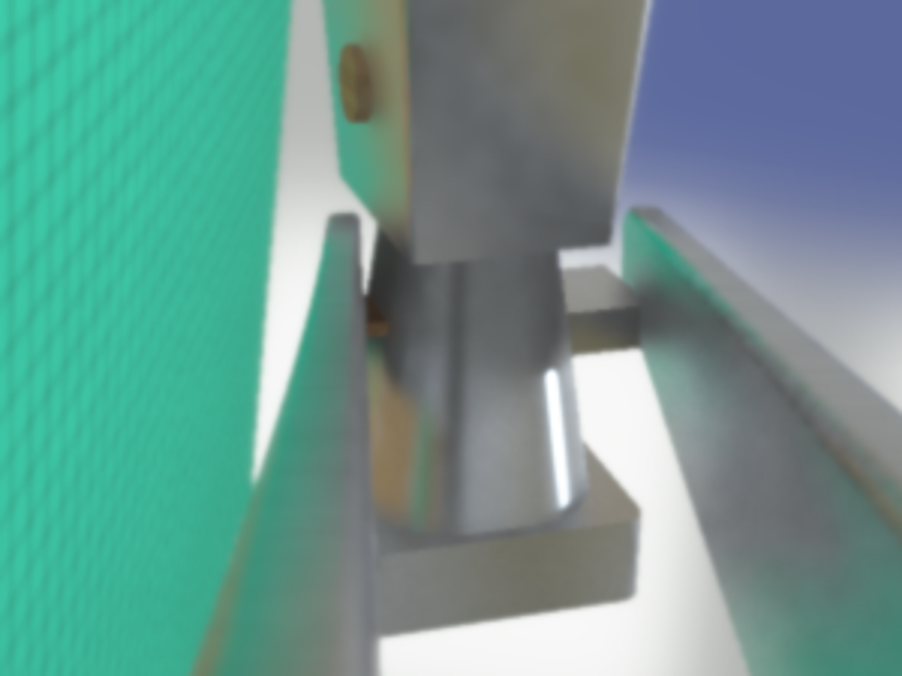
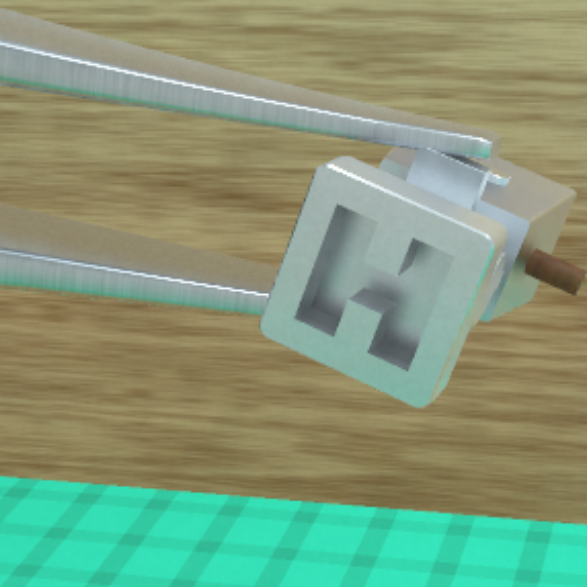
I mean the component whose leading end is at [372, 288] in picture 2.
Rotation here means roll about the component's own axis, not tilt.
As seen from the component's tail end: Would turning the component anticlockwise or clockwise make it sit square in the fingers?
clockwise
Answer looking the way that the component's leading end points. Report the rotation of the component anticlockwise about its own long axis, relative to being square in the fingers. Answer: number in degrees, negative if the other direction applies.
+14
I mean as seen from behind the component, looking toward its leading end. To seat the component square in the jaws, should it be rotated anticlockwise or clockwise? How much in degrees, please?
clockwise, 14 degrees
